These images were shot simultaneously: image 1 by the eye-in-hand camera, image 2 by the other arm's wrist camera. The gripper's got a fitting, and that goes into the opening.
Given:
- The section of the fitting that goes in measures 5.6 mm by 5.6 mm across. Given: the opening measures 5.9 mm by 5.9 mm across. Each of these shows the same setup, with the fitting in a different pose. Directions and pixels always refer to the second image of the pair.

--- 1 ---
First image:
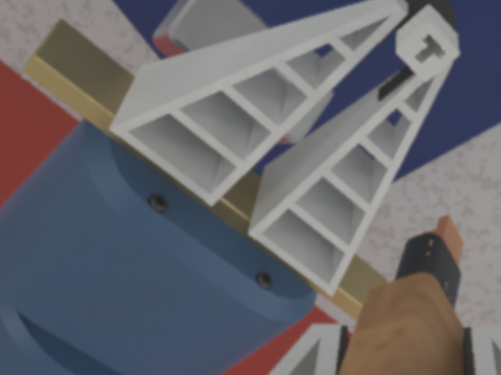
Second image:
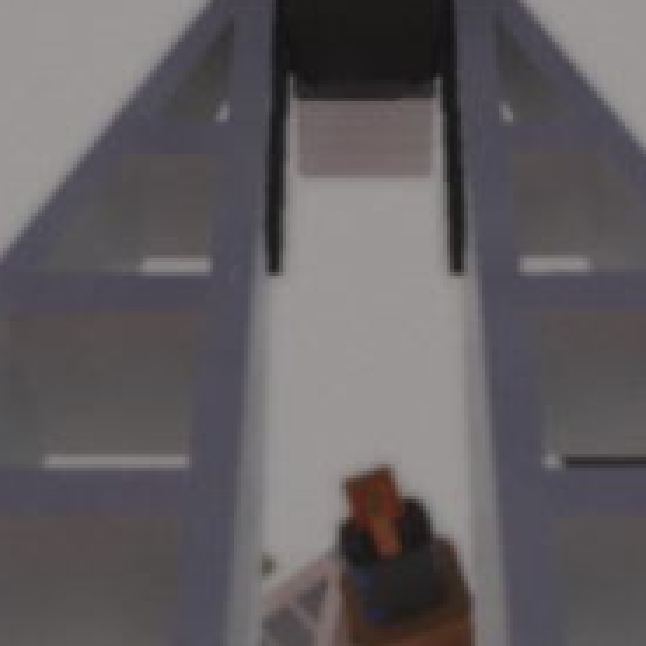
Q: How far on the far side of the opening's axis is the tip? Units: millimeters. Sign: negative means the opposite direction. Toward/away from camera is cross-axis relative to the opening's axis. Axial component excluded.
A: +2.1
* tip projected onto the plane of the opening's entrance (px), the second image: [371, 102]

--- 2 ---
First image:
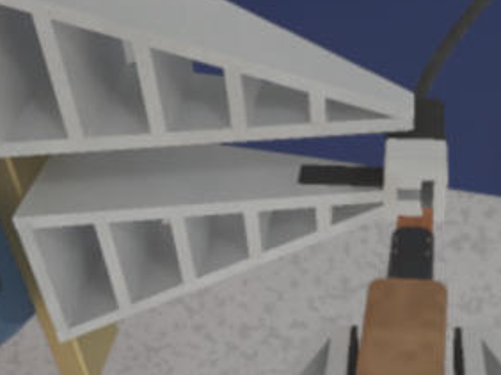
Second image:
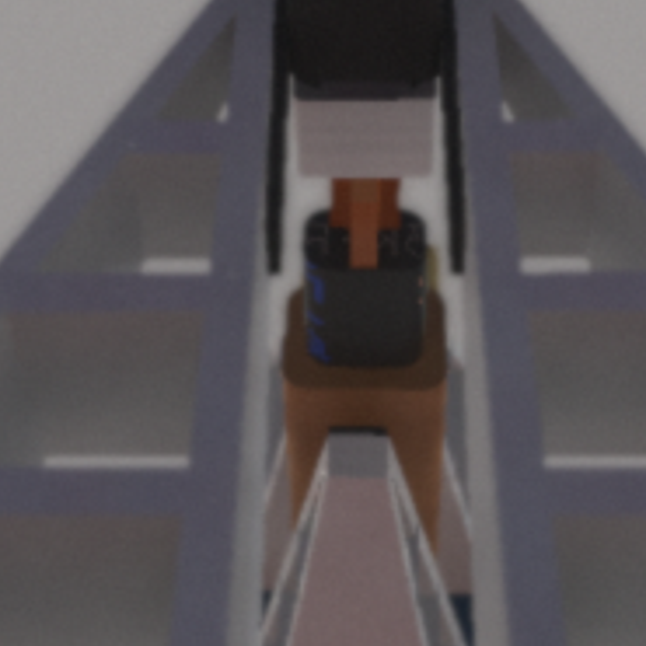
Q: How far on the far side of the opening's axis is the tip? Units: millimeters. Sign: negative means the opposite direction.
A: 0.0
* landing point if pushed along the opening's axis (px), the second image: [364, 123]

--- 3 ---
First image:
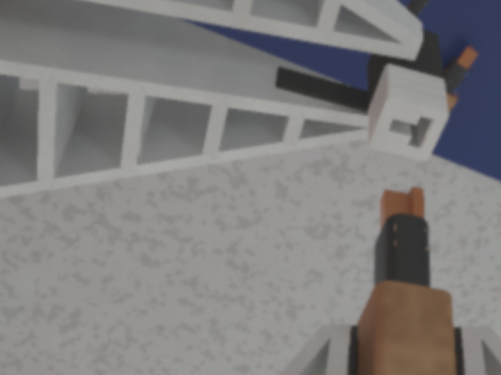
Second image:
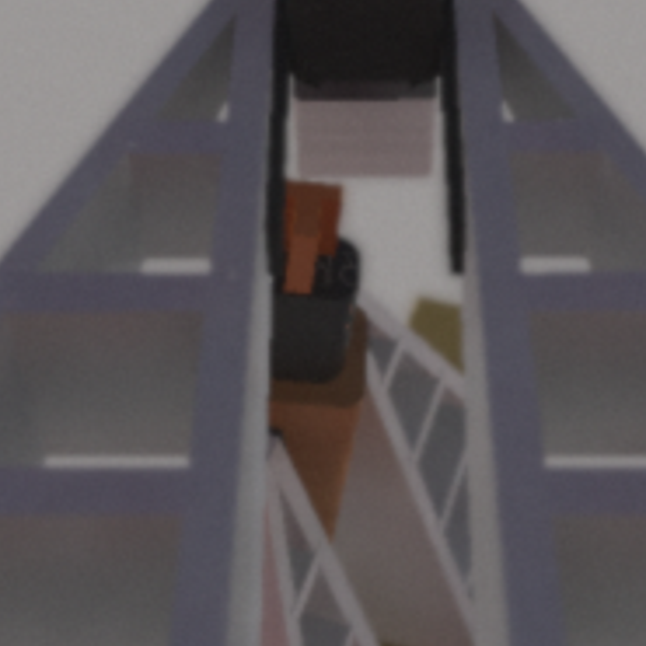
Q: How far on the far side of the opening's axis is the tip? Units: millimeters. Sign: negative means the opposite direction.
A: 0.0
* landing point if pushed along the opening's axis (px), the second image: [303, 125]

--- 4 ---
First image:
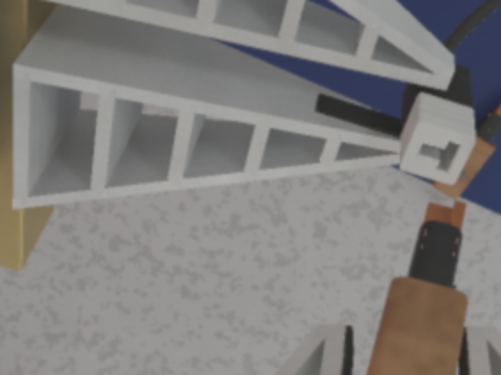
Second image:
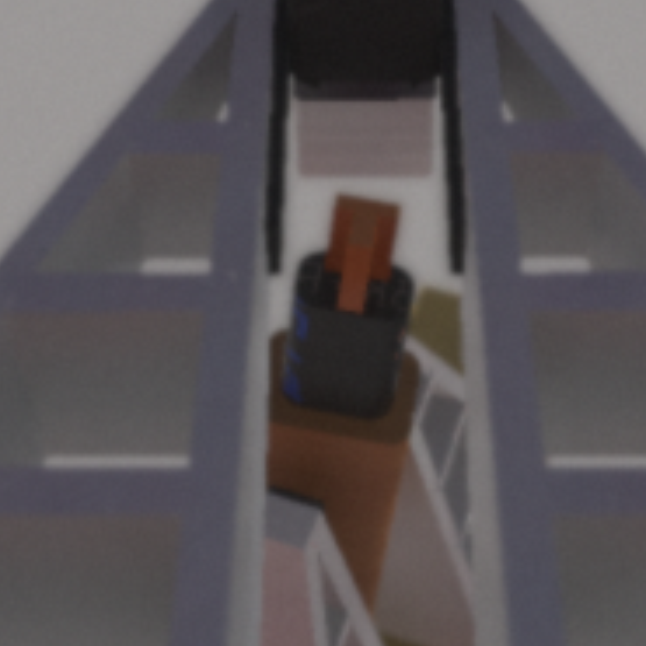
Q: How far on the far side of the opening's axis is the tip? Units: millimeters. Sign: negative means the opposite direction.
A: +1.2
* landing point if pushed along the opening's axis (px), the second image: [364, 111]

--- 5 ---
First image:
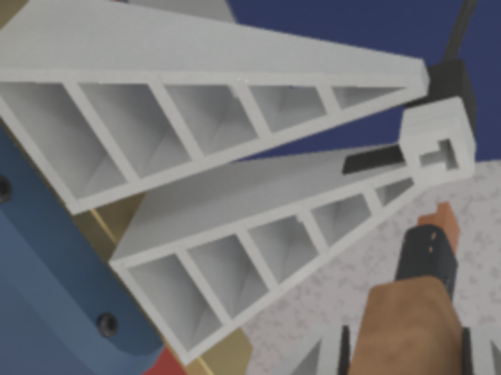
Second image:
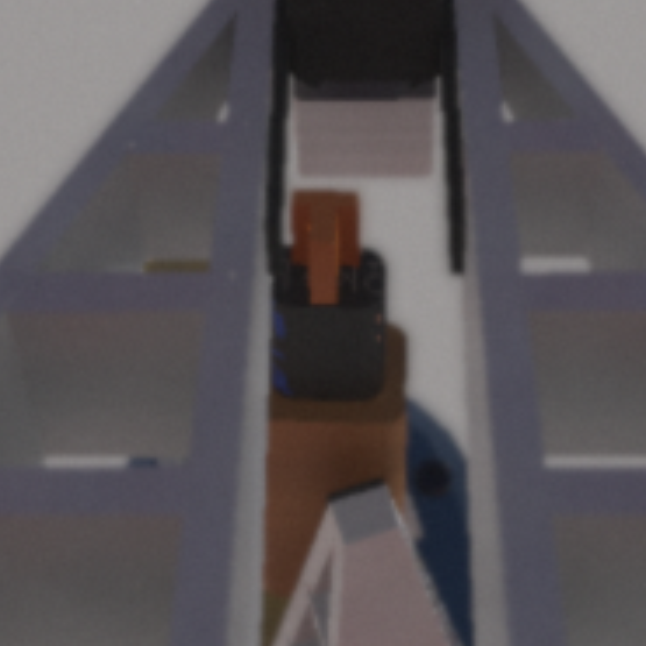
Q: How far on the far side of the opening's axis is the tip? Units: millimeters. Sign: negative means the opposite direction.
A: -0.1
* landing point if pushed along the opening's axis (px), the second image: [320, 125]
